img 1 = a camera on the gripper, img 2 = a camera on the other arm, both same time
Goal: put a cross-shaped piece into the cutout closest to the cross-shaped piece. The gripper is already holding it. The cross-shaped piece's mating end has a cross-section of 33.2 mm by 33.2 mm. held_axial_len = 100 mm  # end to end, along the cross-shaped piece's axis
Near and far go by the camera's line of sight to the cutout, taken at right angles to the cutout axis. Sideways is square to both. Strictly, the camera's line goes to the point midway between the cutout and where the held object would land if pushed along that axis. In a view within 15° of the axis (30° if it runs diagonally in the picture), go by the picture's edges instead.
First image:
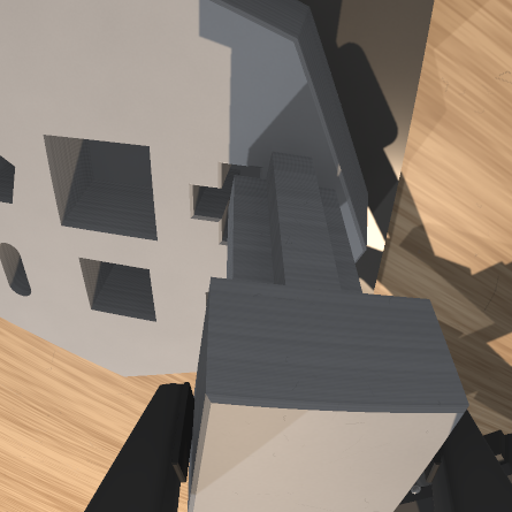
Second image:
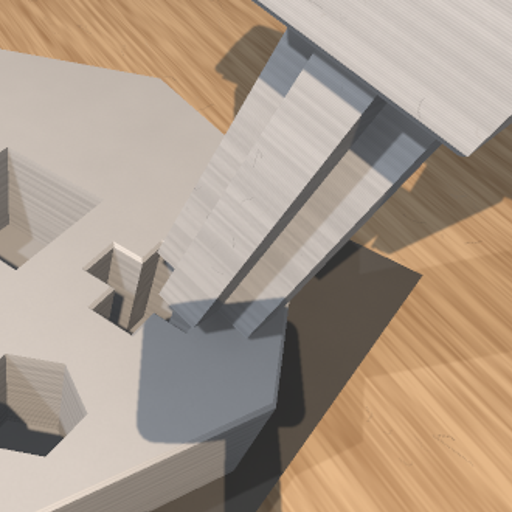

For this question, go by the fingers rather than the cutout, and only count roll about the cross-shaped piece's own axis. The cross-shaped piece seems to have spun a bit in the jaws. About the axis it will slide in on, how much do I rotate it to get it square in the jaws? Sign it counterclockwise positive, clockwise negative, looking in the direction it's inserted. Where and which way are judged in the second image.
13°
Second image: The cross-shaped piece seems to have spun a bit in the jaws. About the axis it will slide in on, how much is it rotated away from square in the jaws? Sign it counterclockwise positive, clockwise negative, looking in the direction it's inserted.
-13°
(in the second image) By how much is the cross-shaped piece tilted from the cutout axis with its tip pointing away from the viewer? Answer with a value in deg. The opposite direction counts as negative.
1
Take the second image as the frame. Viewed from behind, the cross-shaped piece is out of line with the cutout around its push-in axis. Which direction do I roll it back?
Counterclockwise
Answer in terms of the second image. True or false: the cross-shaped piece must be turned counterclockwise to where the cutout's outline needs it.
True
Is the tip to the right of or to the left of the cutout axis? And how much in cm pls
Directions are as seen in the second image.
Right, 1.69 cm
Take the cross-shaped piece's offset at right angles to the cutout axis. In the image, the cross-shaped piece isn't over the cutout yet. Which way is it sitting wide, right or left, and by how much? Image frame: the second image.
Right, 16.9 mm
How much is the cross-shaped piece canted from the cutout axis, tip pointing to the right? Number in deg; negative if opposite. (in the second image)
-12
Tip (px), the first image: [281, 198]
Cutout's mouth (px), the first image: [239, 208]
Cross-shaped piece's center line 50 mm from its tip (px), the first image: [293, 303]
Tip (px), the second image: [215, 284]
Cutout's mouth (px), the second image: [148, 285]
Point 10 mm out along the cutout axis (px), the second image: [155, 258]
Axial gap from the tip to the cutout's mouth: 0.37 cm
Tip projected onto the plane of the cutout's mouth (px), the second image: [211, 293]
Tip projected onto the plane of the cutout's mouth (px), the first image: [283, 192]
